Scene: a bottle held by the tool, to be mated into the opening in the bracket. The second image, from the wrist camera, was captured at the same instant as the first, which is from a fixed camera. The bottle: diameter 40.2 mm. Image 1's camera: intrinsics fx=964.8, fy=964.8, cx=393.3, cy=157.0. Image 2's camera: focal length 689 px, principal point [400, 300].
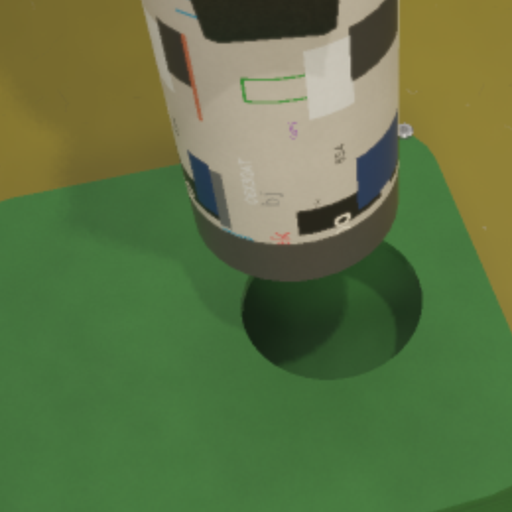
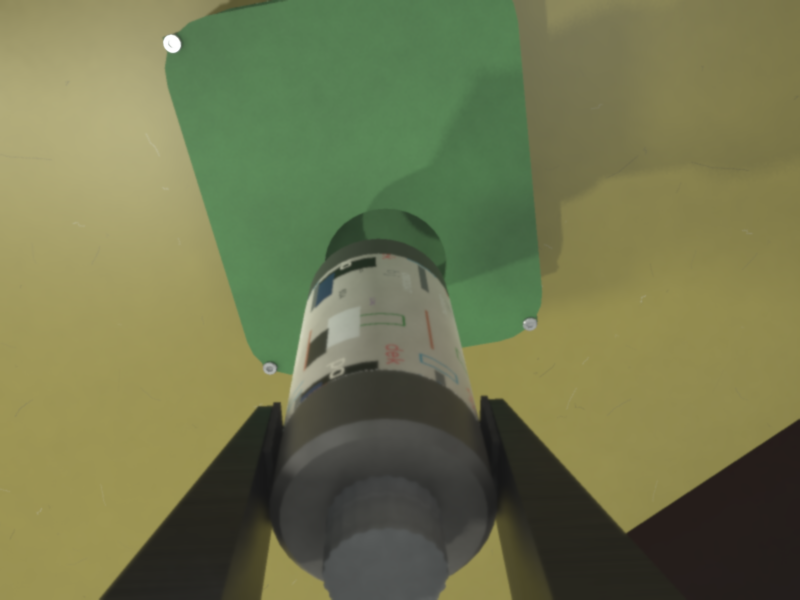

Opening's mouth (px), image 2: [385, 267]
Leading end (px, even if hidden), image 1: [297, 204]
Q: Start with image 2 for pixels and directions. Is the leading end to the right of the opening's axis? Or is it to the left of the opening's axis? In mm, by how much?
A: 2.7 mm left
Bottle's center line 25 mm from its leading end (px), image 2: [379, 344]
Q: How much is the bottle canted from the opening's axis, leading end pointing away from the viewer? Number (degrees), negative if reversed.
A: 0
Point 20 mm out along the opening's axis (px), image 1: [327, 245]
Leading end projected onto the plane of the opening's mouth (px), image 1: [309, 311]
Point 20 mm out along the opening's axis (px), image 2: [387, 292]
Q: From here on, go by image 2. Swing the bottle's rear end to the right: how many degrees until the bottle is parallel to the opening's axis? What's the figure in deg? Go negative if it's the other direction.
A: 0
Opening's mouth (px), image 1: [331, 299]
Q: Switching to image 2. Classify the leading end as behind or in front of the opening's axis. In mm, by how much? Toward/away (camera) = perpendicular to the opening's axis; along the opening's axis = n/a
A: 5.4 mm in front
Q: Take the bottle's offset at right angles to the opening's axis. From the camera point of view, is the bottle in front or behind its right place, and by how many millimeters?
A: In front, 5.4 mm
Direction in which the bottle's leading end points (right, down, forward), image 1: [0.00, 0.68, 0.73]
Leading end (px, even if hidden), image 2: [378, 301]
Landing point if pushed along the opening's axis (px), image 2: [377, 252]
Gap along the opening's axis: 37.5 mm
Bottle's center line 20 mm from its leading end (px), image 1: [289, 134]
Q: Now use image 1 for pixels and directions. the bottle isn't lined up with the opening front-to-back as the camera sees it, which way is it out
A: forward, toward the camera
